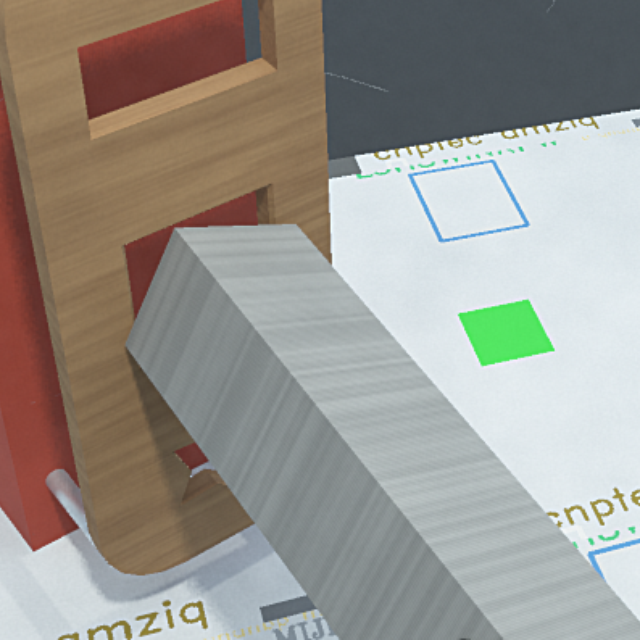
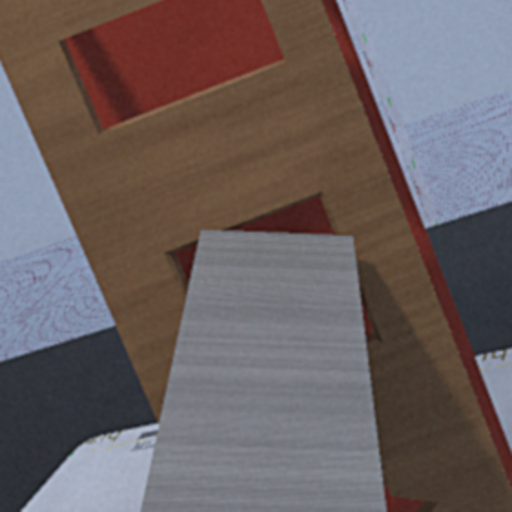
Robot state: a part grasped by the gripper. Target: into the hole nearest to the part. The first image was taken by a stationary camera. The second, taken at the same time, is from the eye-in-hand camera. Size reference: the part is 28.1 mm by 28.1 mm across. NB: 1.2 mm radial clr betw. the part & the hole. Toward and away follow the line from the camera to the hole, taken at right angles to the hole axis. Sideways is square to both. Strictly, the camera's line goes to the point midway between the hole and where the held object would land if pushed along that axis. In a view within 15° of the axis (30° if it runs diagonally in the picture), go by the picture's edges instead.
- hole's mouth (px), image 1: x=206, y=277
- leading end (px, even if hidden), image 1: x=210, y=281
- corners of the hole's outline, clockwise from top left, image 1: x=126, y=247, x=269, y=187, x=277, y=303, x=143, y=366
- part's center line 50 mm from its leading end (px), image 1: x=348, y=454
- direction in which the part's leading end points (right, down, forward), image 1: [-0.63, -0.59, 0.51]
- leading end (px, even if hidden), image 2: x=274, y=301
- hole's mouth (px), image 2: x=274, y=298
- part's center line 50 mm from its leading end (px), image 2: x=266, y=456
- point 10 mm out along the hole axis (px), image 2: x=273, y=317
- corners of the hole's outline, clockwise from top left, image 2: x=169, y=255, x=319, y=196, x=377, y=340, x=230, y=397
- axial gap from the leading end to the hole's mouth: 1.7 mm
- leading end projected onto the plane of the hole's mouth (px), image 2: x=274, y=298
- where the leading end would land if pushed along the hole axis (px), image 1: x=206, y=277

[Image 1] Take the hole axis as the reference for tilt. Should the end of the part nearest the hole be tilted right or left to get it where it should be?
left

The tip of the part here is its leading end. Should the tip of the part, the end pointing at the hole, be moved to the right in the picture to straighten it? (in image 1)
No

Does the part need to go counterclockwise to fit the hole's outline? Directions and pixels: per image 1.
Yes

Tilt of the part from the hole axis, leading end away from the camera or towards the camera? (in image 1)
towards
